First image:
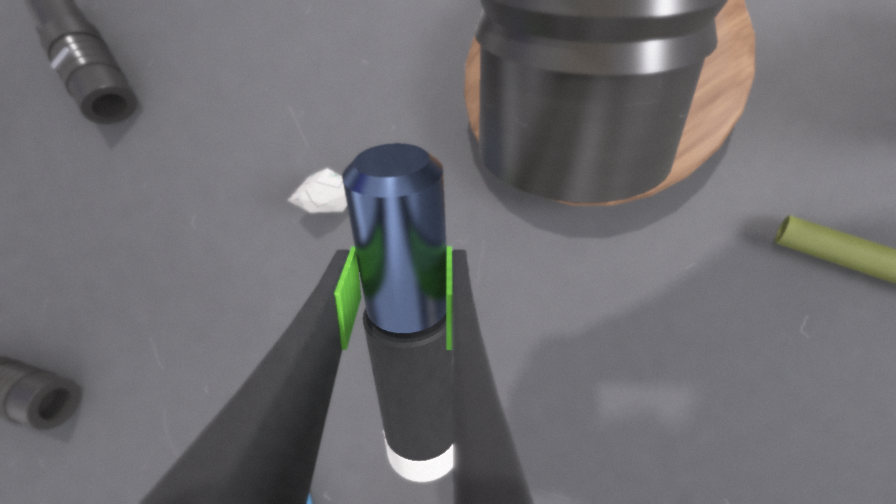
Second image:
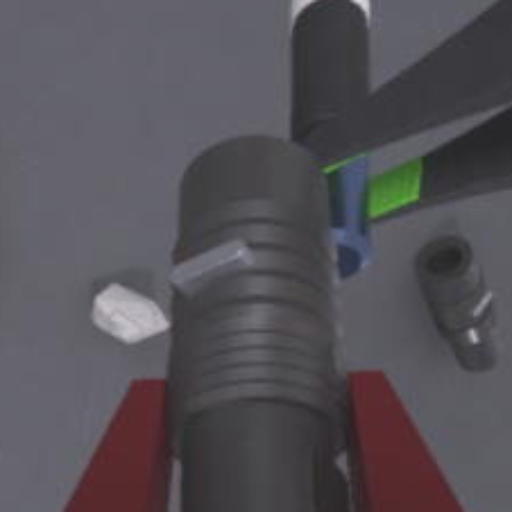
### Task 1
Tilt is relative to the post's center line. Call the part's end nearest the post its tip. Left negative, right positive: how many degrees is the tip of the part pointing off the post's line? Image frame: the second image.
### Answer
-2°

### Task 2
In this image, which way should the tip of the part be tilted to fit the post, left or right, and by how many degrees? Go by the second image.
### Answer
Right, 2 degrees

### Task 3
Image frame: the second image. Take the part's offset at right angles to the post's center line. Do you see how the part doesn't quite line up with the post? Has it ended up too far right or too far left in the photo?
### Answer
It's ended up too far left.

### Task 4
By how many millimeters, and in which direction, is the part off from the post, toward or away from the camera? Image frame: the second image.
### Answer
21 mm toward the camera

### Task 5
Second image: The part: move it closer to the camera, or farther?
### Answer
Farther

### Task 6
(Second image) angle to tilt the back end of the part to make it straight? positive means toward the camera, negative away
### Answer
-2°

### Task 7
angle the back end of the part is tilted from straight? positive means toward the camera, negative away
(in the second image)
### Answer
+2°

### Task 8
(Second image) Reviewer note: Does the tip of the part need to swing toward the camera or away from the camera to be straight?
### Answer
The tip needs to swing 2° toward the camera.
